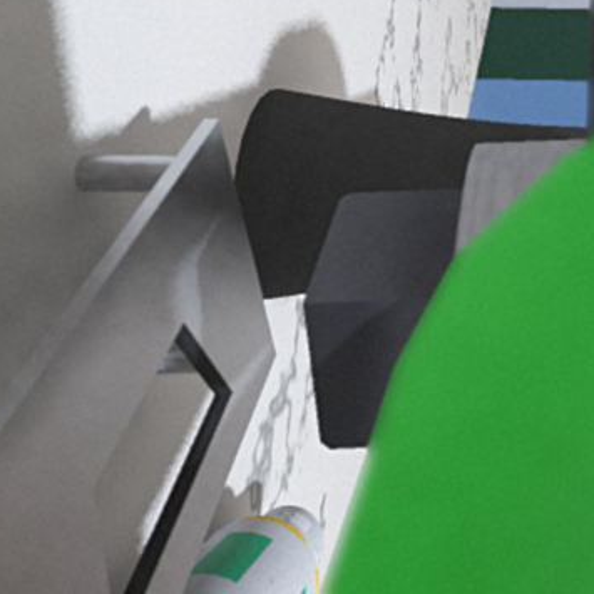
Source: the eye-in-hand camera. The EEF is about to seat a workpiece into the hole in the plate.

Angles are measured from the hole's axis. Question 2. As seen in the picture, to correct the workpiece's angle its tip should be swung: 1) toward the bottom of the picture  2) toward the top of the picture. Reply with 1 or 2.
2
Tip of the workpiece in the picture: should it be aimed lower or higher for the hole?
higher
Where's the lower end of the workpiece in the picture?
(335, 298)
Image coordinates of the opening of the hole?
(165, 452)
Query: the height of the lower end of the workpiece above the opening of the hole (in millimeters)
19 mm
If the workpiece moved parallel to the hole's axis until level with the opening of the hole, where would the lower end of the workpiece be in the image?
(184, 296)
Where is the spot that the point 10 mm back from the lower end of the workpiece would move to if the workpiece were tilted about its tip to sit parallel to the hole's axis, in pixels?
(414, 299)
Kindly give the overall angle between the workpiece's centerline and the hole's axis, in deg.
3°
